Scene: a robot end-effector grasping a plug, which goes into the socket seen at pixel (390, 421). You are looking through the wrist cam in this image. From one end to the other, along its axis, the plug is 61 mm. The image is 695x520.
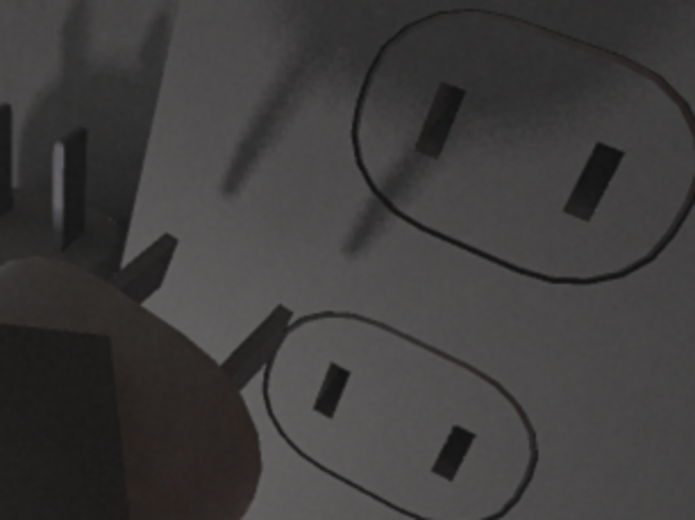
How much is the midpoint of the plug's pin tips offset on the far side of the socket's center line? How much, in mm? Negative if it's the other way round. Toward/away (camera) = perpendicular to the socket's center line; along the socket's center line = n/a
-7.1
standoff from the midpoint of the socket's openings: 6.8 mm
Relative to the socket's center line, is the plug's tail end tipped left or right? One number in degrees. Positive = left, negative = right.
4
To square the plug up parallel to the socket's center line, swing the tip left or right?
left
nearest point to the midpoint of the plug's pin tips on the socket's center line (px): (366, 462)
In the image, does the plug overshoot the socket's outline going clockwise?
Yes.
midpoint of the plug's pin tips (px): (220, 293)
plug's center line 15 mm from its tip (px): (136, 372)
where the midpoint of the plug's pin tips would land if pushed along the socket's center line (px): (250, 258)
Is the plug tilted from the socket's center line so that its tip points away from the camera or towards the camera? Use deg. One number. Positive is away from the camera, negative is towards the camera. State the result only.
0
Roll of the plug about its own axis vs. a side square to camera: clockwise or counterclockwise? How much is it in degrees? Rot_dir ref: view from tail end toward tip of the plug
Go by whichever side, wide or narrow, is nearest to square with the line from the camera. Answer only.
counterclockwise, 17°
